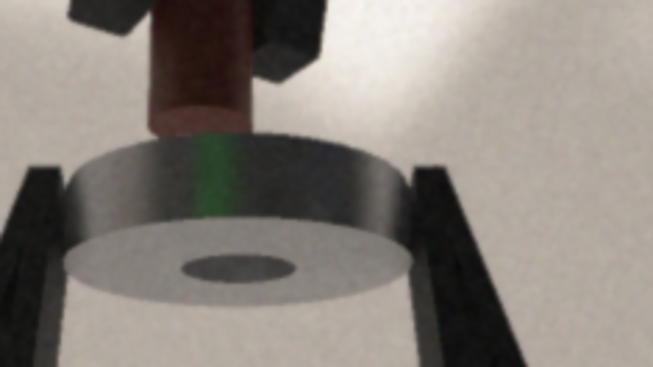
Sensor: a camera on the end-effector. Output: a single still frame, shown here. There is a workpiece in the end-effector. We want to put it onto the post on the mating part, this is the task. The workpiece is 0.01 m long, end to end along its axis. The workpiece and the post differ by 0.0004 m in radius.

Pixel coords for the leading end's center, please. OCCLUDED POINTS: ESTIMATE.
[238, 194]

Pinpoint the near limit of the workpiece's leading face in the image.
[242, 130]

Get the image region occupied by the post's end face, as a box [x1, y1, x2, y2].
[147, 105, 253, 146]

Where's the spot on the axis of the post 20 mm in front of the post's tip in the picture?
[199, 280]

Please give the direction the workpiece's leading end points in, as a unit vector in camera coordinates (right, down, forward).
[-0.02, -0.96, 0.28]

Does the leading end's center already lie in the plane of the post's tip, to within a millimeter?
No

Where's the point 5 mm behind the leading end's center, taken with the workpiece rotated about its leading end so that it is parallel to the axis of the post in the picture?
[238, 232]

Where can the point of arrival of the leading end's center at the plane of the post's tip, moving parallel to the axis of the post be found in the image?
[238, 129]

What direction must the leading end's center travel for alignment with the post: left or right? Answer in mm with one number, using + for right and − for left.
-4.8

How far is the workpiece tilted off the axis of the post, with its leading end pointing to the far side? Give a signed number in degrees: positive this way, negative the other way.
0
